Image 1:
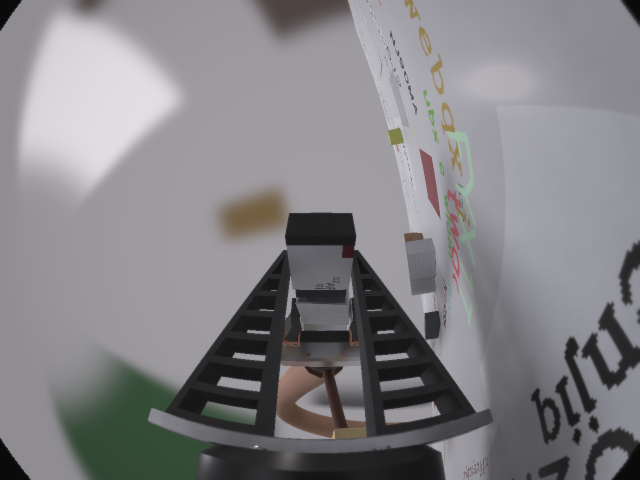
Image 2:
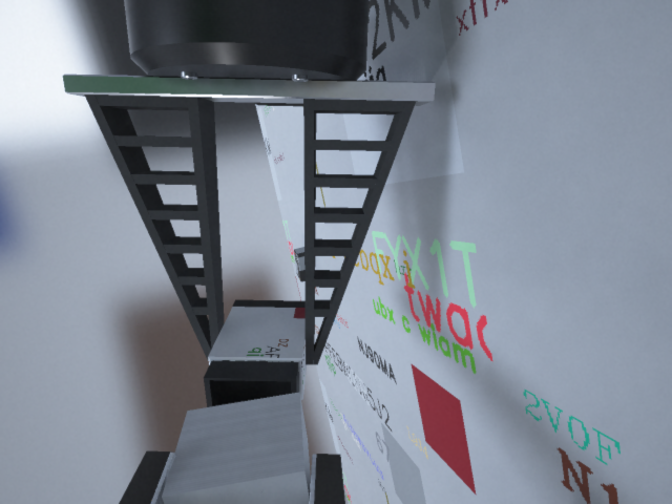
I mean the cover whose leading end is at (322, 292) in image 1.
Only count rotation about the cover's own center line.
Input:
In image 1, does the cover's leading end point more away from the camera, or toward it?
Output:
toward
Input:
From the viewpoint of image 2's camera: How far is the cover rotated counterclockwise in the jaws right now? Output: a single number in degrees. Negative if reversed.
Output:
7
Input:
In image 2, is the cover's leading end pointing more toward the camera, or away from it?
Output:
away
